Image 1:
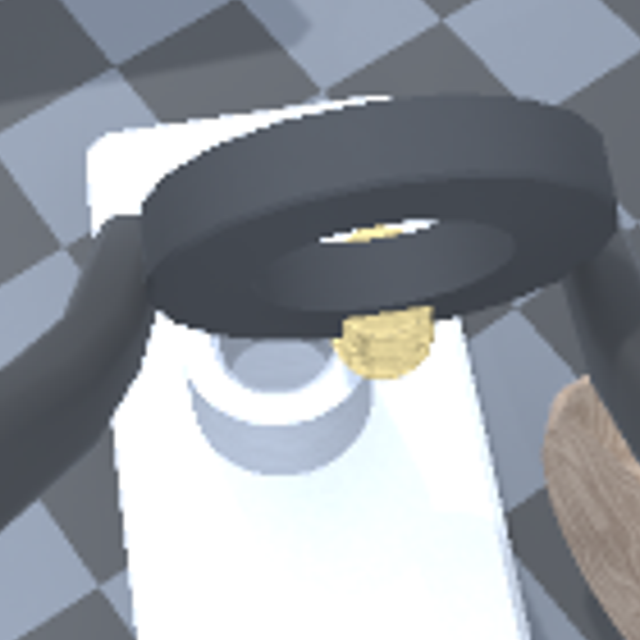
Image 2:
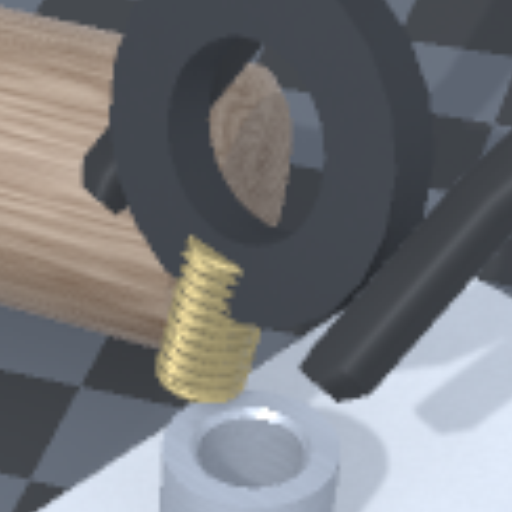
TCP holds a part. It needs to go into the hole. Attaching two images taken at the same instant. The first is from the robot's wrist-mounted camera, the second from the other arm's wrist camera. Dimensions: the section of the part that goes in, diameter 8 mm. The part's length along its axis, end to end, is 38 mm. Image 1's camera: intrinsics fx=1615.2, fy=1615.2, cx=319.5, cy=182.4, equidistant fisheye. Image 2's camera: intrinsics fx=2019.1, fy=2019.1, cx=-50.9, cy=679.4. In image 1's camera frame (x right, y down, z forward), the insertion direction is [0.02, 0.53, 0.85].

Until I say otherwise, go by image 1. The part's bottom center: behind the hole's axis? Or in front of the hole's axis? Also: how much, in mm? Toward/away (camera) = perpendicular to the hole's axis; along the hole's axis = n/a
in front, 1 mm

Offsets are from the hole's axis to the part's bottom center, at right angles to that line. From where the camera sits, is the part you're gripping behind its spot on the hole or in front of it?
In front

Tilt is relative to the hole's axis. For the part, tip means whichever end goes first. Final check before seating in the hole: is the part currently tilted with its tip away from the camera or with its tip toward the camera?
It is tilted with its tip 11° away from the camera.

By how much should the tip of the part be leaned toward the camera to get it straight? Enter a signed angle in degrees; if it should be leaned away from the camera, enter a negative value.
11°
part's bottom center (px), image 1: (383,332)
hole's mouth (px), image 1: (276,335)
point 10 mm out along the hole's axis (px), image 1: (270,271)
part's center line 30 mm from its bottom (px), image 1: (377,192)
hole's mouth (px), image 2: (251,447)
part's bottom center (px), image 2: (199,378)
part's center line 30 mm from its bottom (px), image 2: (286,53)
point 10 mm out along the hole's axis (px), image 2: (258,353)
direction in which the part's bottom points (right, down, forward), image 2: [-0.13, 0.72, 0.68]
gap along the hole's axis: 2 mm
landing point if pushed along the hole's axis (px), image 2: (198,393)
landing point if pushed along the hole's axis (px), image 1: (383,342)

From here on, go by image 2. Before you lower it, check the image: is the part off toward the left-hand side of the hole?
Yes

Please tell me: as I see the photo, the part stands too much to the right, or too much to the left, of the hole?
Too much to the left
